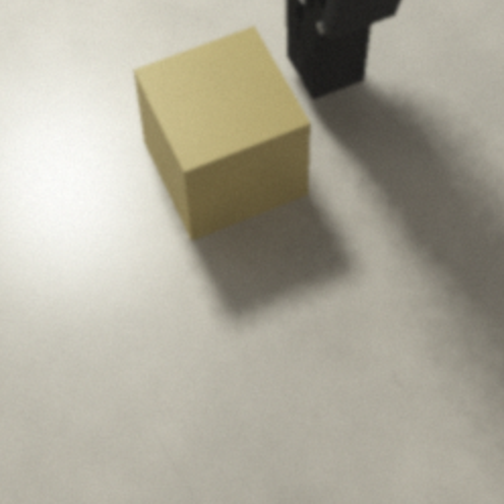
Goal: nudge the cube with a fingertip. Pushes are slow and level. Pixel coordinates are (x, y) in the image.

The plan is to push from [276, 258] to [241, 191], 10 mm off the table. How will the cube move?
It slides along with almost no turn.
